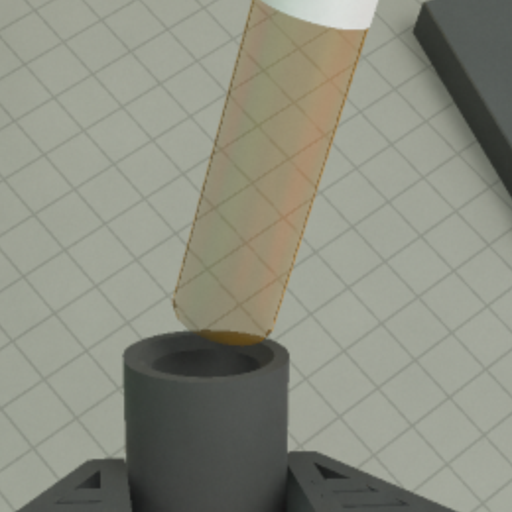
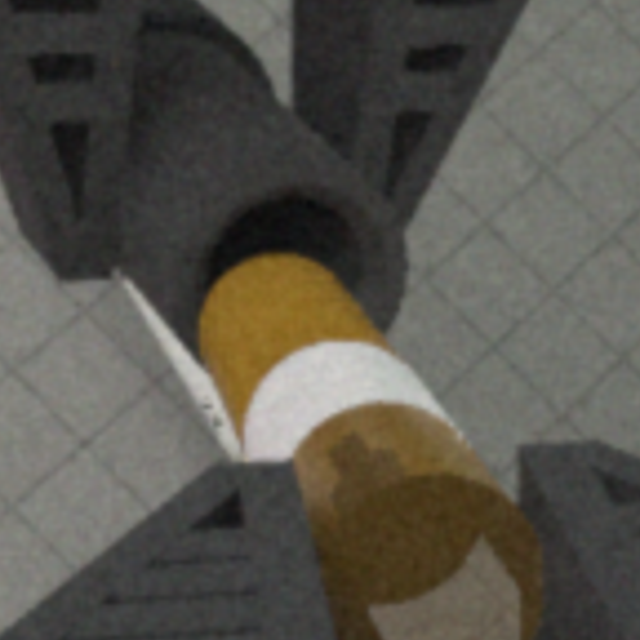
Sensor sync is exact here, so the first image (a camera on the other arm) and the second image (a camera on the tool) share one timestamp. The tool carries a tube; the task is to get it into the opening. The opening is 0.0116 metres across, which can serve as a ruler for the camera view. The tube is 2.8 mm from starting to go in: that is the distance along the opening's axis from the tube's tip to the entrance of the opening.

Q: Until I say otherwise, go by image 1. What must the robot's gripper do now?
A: Swing the tube's back end 14 degrees to the left and 10 degrees further from the camera, pivoting on its leading end. Move the tube 1.6 mm to the left and 2.6 mm nearer to the camera. Then push it straight in.

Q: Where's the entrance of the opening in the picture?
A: (206, 354)

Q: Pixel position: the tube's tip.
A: (221, 321)

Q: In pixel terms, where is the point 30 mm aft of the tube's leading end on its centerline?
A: (302, 41)

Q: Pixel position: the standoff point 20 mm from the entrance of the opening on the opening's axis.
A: (205, 160)

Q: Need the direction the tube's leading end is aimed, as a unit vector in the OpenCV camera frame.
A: [-0.25, 0.81, 0.53]

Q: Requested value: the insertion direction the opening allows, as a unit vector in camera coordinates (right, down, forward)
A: [0.00, 0.92, 0.40]

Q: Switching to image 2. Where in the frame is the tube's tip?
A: (277, 331)

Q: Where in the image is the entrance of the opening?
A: (291, 281)

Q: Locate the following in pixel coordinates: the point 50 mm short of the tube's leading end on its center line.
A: (381, 504)

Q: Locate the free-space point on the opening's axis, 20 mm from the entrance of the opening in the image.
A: (396, 394)

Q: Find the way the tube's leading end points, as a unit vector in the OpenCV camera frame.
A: [-0.15, -0.24, 0.96]

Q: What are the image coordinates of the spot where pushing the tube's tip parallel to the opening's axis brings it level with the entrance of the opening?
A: (263, 316)

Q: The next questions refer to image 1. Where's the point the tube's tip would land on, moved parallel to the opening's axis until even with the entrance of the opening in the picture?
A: (221, 346)

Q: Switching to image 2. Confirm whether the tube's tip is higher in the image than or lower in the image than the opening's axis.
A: lower

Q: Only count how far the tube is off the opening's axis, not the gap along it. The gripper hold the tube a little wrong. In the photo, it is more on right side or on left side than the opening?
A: Left side

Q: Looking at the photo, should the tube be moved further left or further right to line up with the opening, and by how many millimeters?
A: Further right, 2.0 mm
